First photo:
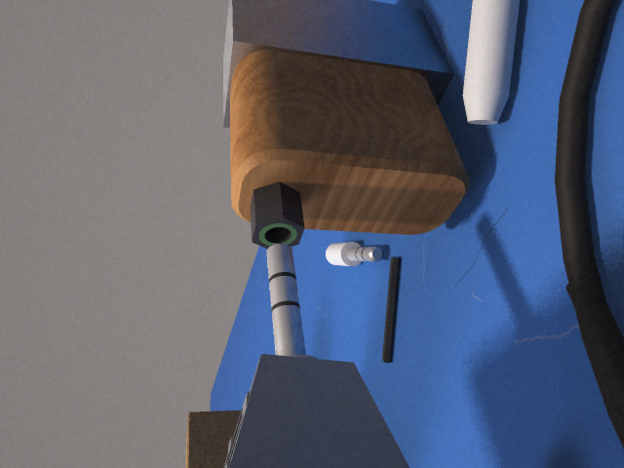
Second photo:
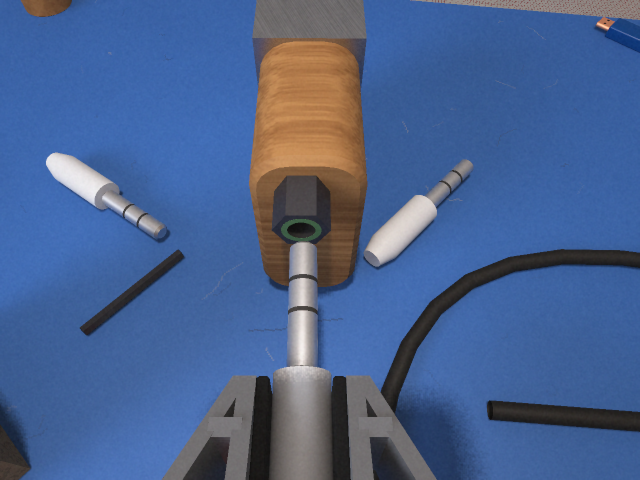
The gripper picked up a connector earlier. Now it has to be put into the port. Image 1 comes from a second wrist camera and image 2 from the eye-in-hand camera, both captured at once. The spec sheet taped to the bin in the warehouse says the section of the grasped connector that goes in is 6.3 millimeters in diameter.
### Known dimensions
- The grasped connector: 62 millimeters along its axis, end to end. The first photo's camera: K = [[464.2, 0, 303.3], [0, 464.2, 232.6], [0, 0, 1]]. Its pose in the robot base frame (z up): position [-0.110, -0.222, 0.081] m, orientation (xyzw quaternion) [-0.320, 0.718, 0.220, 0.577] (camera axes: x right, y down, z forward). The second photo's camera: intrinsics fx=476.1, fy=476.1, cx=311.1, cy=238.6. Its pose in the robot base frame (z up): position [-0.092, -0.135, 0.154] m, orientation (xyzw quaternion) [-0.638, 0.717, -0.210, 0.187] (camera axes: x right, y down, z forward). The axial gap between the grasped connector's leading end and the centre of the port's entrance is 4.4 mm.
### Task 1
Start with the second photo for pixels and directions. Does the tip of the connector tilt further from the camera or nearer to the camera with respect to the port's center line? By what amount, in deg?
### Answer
Nearer, 1°

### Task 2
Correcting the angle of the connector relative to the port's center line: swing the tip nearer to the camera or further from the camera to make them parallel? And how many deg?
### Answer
Further, 1°

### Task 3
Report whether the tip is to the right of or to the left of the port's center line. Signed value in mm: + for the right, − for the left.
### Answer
0.6

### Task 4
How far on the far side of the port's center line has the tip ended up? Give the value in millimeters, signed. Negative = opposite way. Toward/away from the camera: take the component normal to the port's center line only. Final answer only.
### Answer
-0.2
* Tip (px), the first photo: x=279, y=248
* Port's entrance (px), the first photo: x=278, y=235
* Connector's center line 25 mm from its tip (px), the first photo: x=289, y=343
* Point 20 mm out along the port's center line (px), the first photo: x=284, y=305
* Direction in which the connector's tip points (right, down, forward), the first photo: [-0.12, -0.79, 0.60]
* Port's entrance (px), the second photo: x=301, y=230
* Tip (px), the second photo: x=303, y=245
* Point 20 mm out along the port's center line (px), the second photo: x=299, y=307
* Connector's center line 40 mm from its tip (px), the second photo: x=301, y=427
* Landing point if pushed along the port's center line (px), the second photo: x=303, y=230
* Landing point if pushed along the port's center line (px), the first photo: x=277, y=233
